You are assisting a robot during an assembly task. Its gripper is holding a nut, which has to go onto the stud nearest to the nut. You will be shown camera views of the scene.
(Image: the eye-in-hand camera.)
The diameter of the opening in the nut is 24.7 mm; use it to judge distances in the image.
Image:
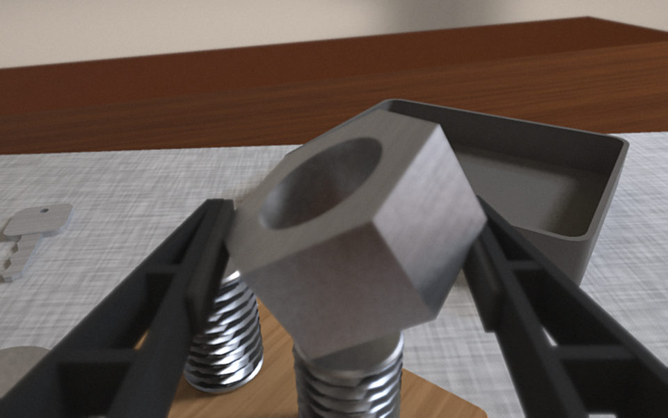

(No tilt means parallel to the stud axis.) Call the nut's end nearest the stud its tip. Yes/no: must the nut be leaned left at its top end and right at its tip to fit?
no
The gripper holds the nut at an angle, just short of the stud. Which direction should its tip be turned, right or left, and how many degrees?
Left, 29 degrees
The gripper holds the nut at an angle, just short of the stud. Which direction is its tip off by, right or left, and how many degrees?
Right, 29 degrees
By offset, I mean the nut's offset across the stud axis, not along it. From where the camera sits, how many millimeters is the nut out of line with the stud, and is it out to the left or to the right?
5 mm, to the right
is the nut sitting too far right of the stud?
yes
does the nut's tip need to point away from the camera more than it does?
no
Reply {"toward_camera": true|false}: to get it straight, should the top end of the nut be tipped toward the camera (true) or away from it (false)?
{"toward_camera": false}
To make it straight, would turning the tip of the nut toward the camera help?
Yes
